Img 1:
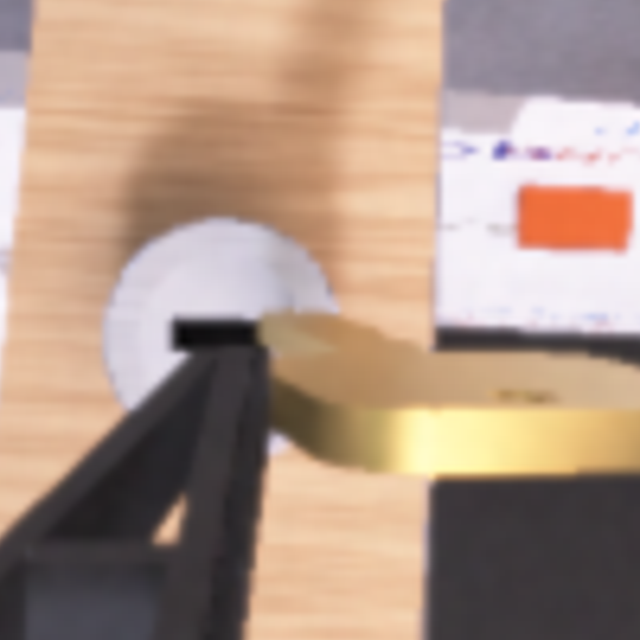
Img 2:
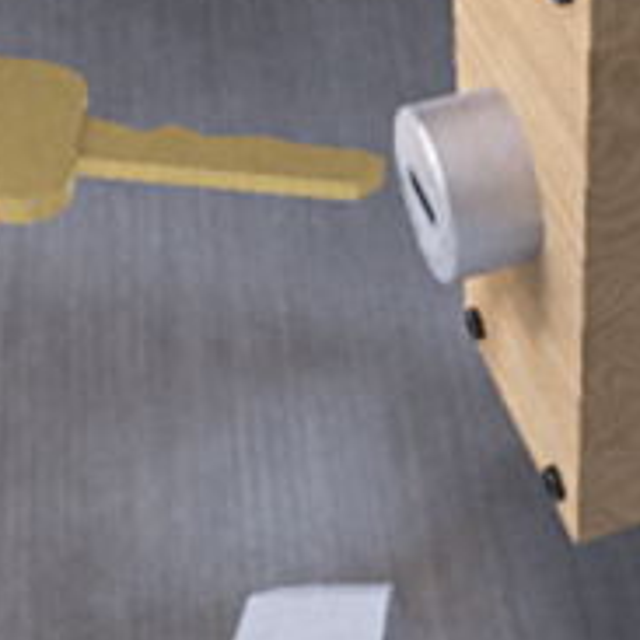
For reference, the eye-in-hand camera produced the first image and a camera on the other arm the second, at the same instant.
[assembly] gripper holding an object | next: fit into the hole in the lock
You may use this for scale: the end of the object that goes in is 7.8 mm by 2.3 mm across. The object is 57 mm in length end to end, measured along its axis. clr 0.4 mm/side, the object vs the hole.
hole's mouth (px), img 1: (221, 335)
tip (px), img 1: (296, 323)
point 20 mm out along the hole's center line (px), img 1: (200, 305)
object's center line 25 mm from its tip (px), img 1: (383, 362)
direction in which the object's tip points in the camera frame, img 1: [-0.29, 0.05, 0.96]
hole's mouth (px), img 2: (422, 197)
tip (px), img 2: (383, 172)
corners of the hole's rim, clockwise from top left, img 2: (409, 162), (435, 212), (436, 232), (410, 182)
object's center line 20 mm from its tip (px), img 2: (203, 155)
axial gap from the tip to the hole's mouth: 2 mm
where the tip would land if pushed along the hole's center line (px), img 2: (404, 167)
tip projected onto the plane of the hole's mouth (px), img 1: (298, 326)
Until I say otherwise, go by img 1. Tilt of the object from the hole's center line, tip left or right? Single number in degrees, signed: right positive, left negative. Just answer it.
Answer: -16
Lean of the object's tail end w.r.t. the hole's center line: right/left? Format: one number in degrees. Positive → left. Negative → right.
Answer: -16
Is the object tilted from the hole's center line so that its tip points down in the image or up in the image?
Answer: up
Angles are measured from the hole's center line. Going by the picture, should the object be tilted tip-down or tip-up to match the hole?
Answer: tip-down
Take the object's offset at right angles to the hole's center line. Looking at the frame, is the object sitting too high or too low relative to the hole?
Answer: Too high
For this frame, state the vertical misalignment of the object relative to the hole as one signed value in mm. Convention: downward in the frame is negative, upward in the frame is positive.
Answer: +1 mm
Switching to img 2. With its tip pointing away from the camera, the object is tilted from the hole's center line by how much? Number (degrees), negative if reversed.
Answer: -4
